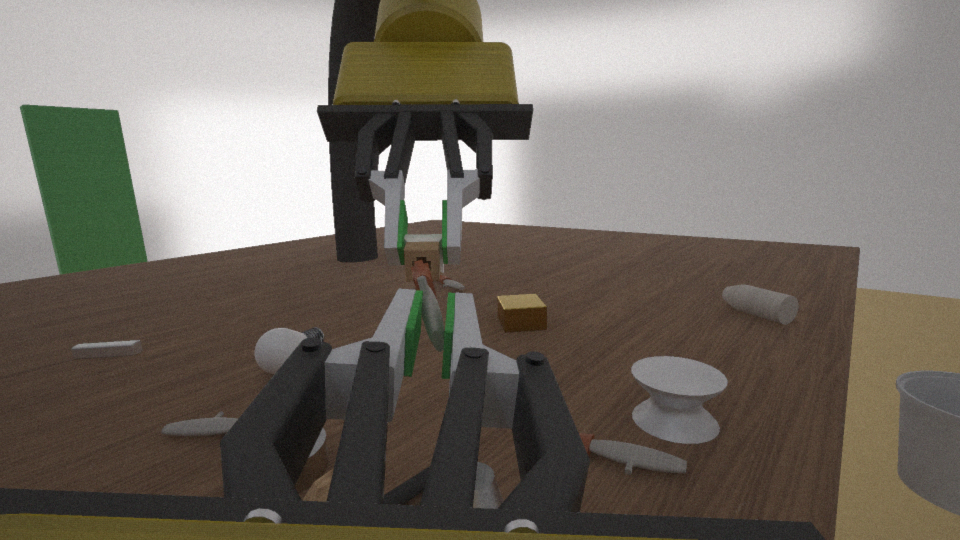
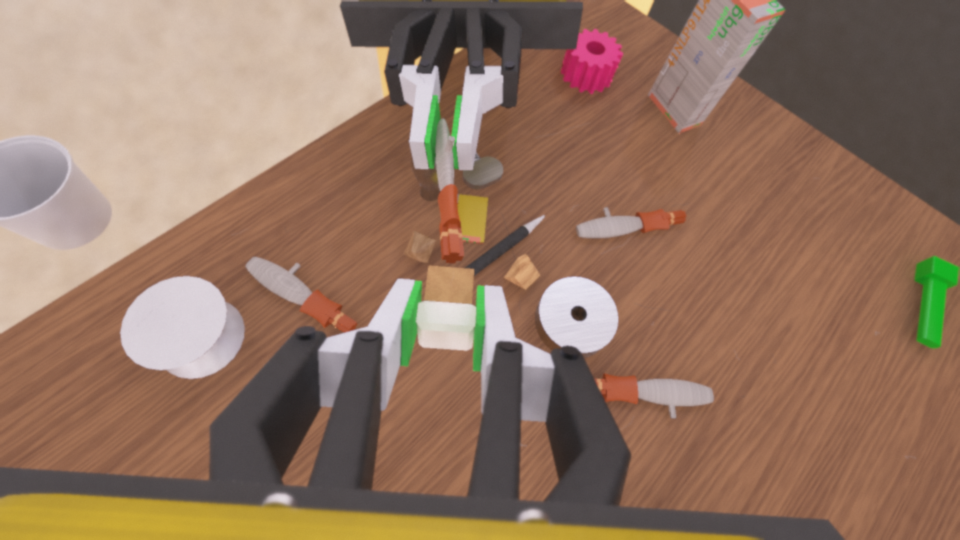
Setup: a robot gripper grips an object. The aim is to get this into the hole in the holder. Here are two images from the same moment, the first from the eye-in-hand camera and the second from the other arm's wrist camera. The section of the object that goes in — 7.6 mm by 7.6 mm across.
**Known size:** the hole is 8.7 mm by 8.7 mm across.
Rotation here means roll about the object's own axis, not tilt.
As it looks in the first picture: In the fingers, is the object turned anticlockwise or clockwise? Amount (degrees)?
18 degrees anticlockwise
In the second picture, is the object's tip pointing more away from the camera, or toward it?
toward
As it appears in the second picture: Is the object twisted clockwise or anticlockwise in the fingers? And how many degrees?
18 degrees clockwise
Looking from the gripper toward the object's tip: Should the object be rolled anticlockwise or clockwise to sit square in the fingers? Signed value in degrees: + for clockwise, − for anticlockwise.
18
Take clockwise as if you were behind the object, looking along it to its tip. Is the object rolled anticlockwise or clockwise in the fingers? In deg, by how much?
18 degrees anticlockwise
